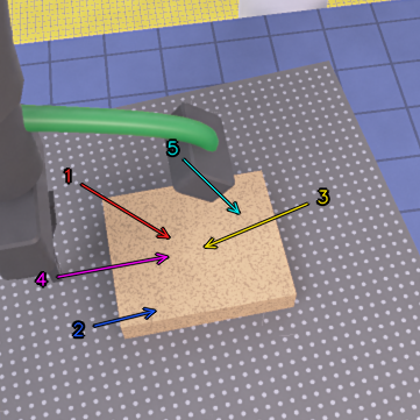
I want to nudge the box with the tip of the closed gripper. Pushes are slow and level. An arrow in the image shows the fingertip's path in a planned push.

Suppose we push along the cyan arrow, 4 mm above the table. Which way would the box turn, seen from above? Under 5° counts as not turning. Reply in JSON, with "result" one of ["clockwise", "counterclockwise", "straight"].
{"result": "clockwise"}
